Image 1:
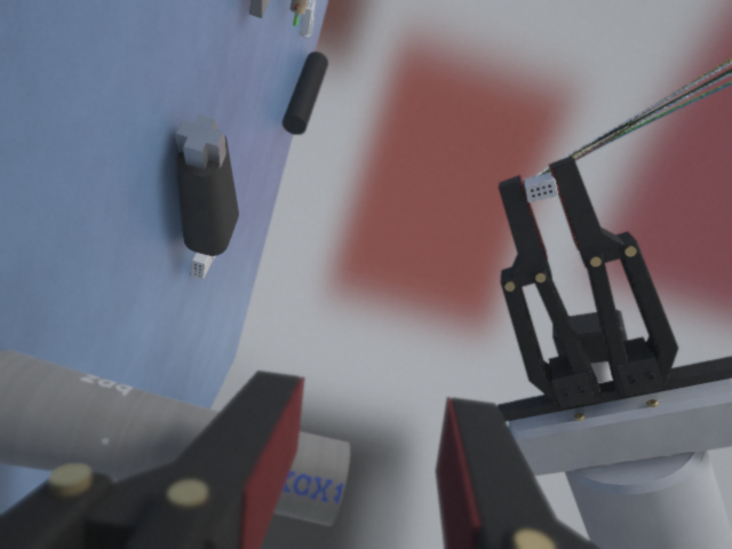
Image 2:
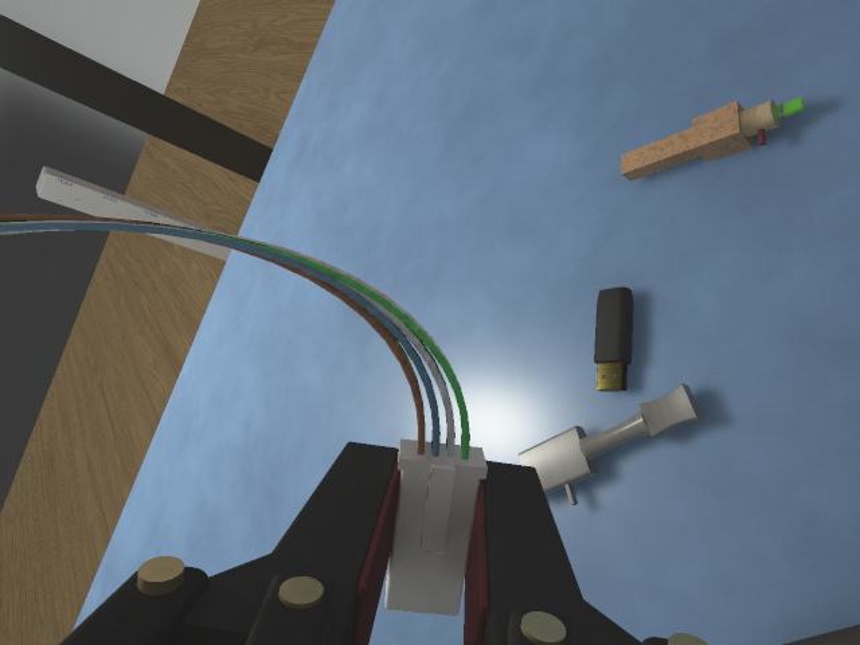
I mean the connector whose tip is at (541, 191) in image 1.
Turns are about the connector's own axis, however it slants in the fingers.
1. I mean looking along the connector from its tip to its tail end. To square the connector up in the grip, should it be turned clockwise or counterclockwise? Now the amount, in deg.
Counterclockwise, 6°
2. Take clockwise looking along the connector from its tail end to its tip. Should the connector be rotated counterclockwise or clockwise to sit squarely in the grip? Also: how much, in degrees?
Clockwise, 6°
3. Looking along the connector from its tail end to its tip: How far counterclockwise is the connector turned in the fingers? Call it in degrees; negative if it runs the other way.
6
